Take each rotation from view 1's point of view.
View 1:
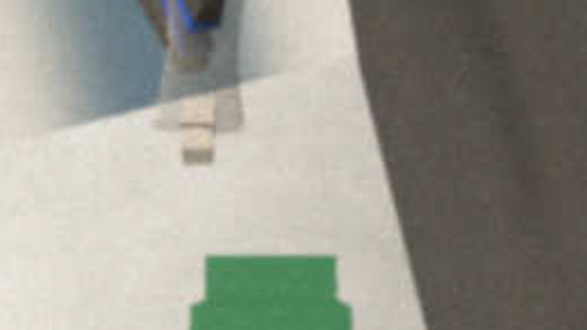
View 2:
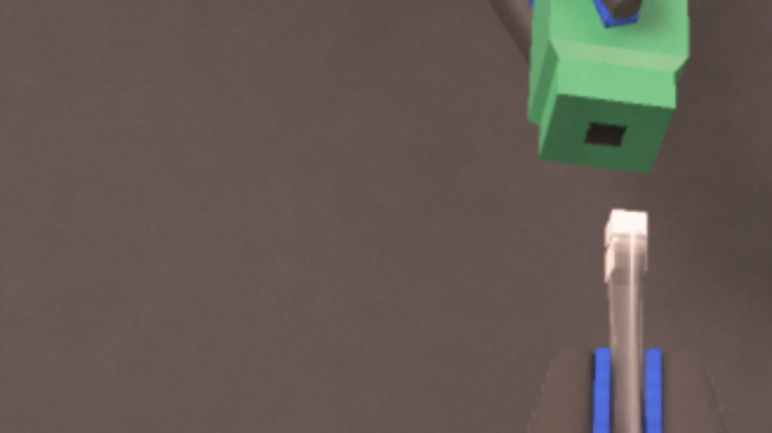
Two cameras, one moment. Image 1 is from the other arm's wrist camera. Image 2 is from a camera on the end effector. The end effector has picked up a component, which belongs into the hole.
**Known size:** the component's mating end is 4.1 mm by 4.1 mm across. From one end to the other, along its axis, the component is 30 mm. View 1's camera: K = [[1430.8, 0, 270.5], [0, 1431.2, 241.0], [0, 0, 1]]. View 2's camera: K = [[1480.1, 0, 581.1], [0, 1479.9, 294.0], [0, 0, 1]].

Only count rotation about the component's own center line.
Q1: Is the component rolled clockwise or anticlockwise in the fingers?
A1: anticlockwise
